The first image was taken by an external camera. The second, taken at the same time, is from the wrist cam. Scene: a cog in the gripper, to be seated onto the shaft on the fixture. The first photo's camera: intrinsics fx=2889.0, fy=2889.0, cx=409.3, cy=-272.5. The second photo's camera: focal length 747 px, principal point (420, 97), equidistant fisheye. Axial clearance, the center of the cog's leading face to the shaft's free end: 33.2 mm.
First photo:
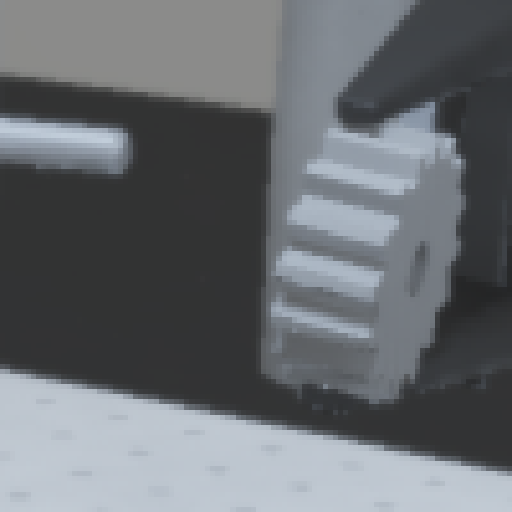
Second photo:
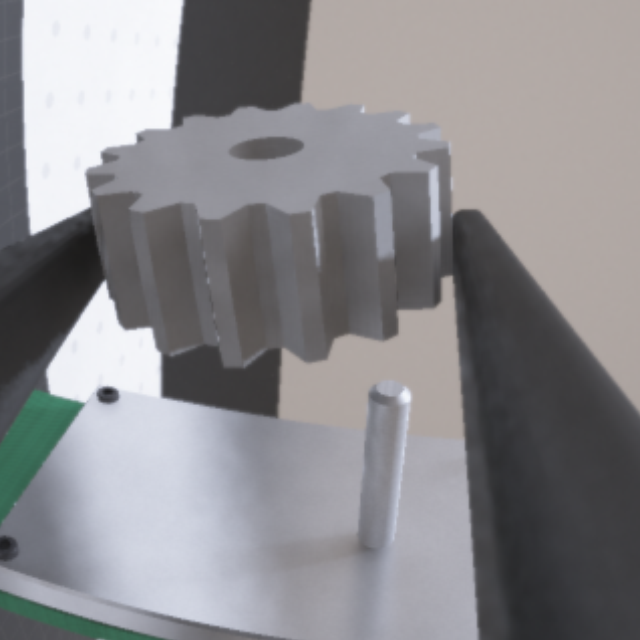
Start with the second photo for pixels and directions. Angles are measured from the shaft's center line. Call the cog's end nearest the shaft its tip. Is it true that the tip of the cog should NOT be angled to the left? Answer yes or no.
no
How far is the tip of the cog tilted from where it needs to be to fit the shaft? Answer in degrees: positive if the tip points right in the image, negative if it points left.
+7.7°
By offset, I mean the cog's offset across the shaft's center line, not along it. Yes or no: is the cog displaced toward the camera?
Yes
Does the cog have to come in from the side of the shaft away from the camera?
No
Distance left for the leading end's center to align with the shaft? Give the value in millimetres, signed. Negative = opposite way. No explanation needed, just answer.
-19.6
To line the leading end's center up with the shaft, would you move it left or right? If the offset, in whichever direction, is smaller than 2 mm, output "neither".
right
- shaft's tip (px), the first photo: (125, 152)
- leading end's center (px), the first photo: (323, 245)
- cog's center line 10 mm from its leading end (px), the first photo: (372, 257)
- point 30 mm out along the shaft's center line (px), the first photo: (273, 168)
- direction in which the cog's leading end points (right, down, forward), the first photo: [-0.93, -0.18, 0.31]
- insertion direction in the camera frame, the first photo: [-0.94, -0.05, 0.33]
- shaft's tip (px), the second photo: (390, 388)
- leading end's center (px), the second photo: (280, 271)
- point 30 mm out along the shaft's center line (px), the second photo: (403, 248)
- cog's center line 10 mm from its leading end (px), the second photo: (272, 209)
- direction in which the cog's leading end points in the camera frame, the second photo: [0.04, 0.97, 0.24]
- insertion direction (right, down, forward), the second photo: [-0.10, 0.97, 0.23]
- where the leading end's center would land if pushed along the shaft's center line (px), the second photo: (277, 441)
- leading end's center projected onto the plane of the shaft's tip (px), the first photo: (165, 227)
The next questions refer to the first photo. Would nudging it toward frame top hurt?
No
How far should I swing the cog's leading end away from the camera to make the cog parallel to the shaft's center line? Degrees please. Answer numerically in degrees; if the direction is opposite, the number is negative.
+2.1
